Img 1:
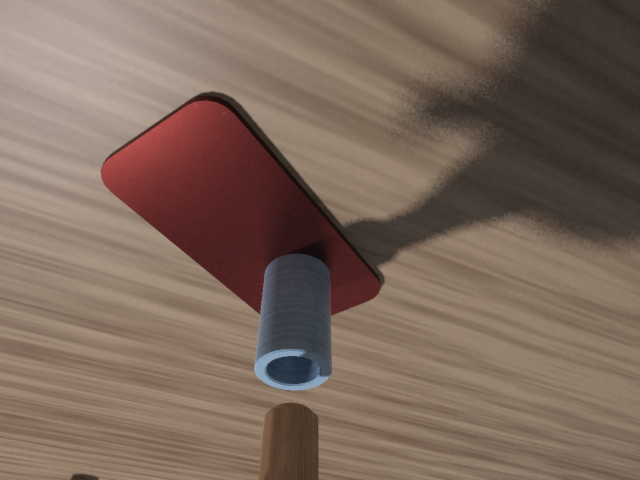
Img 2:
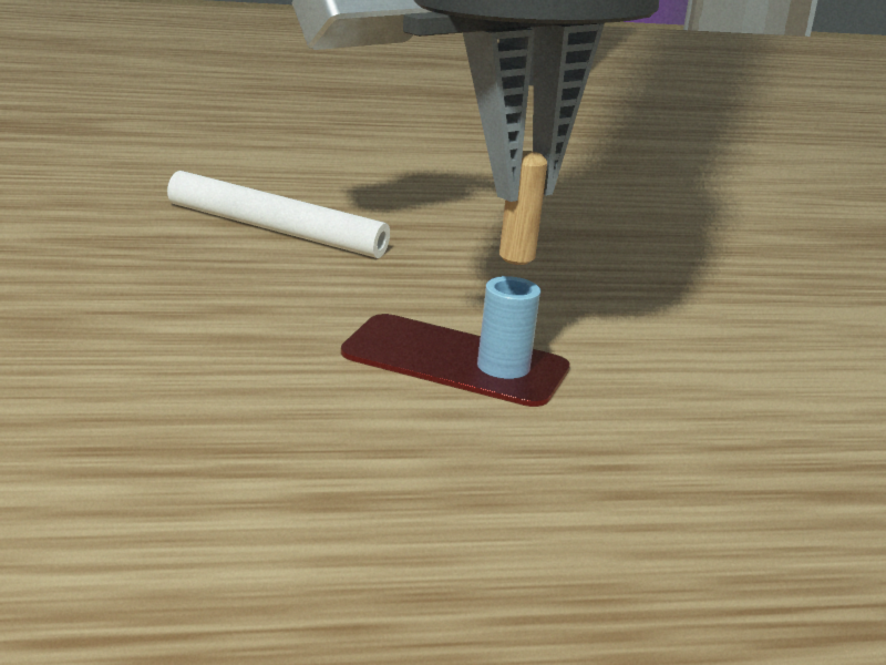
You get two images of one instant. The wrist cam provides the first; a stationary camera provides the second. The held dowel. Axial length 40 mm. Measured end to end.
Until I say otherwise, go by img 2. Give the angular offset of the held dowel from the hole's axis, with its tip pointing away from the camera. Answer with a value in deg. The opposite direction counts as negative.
0
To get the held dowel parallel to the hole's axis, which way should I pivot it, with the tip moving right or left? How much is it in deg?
0 deg
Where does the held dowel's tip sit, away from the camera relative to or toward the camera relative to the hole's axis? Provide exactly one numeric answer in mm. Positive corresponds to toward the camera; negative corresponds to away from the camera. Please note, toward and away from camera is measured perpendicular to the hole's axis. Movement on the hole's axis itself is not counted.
0
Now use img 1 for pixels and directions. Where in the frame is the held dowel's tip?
(291, 411)
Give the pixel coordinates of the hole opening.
(293, 371)
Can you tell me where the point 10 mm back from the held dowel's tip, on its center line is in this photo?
(289, 453)
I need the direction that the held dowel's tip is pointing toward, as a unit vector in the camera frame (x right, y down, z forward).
[0.00, -0.69, 0.72]
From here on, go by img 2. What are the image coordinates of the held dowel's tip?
(516, 260)
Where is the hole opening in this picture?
(513, 287)
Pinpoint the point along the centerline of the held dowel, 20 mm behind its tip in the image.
(522, 208)
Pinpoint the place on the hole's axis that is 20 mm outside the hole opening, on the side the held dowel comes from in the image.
(519, 236)
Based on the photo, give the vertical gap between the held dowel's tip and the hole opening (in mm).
11 mm
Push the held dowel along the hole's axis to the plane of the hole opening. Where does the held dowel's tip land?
(513, 287)
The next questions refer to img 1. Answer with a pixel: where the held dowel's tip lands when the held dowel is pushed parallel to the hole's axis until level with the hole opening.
(293, 371)
